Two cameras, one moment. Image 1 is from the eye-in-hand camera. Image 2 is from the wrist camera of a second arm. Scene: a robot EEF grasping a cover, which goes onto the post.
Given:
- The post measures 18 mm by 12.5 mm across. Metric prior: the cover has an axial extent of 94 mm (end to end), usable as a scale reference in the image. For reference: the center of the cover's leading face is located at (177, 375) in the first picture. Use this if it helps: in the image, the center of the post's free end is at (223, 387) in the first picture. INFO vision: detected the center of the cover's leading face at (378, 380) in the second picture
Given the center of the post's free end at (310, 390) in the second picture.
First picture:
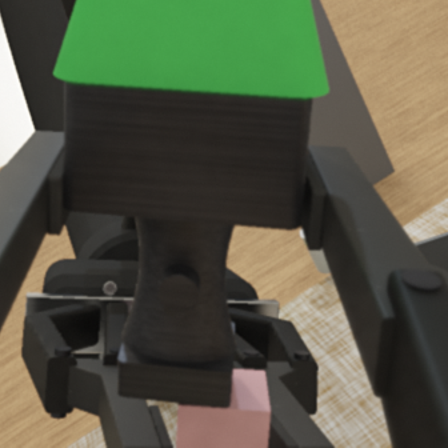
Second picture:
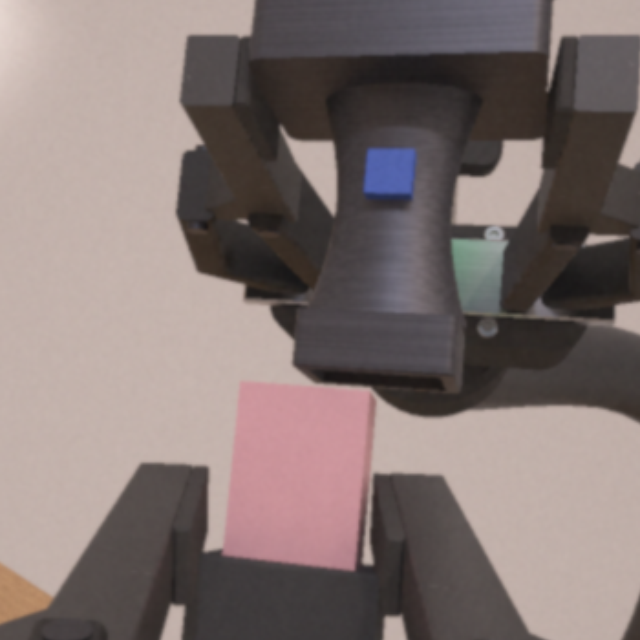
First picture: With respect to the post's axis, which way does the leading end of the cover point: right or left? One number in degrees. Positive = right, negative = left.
0
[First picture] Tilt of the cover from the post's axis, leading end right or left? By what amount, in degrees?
0°
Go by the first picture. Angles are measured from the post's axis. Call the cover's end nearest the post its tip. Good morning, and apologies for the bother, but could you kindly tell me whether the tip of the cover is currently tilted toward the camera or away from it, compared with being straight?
Away
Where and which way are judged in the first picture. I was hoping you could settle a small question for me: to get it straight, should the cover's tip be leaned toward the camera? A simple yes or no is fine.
Yes
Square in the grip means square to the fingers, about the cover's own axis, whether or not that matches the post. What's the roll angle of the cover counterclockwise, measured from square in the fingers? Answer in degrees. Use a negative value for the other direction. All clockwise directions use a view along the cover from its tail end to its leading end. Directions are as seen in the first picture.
-4
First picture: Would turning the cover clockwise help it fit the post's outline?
No.
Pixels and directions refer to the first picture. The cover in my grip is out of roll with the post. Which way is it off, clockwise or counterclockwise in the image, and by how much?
Clockwise, by 4°.
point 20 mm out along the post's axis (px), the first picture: (229, 298)
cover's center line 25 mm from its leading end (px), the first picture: (182, 264)
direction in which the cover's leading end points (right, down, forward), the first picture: [-0.04, 0.97, 0.25]
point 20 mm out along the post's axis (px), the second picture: (323, 254)
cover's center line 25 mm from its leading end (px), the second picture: (393, 210)
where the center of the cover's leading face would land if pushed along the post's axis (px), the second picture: (377, 396)
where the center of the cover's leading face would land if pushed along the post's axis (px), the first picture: (176, 385)
